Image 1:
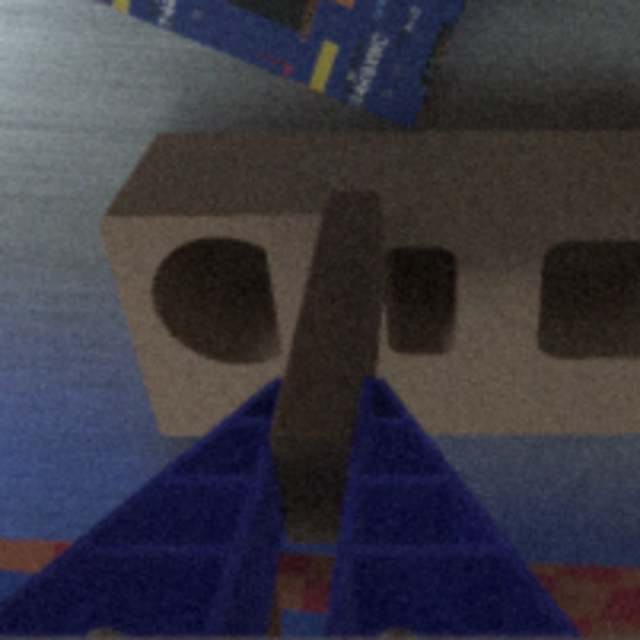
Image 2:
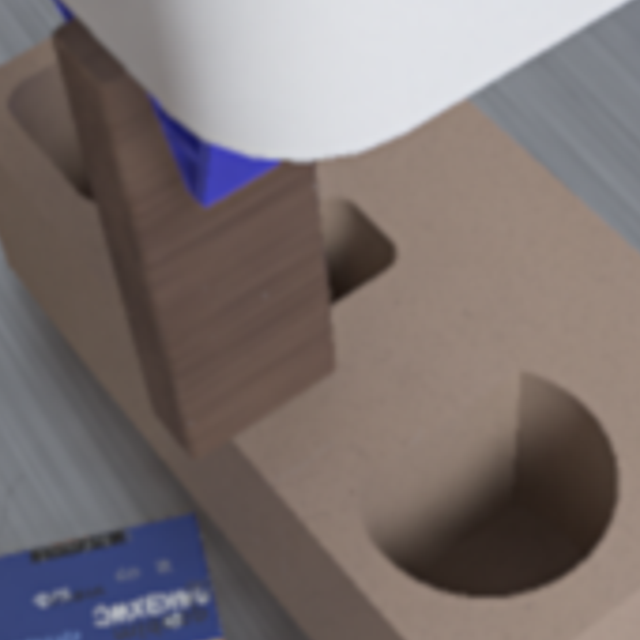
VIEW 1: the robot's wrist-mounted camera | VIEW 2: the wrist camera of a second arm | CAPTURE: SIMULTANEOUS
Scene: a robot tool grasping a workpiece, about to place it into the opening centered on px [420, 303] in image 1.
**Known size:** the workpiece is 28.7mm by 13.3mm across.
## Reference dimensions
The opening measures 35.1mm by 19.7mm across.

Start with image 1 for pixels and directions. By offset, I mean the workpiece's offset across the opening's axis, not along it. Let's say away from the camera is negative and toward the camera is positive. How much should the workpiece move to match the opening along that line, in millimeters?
-18.4 mm
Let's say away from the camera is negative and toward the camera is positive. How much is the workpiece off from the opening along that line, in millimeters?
+18.4 mm
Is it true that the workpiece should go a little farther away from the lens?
Yes
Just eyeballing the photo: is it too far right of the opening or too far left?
It's too far left.
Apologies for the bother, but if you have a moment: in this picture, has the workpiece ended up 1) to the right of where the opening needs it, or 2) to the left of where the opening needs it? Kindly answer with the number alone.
2
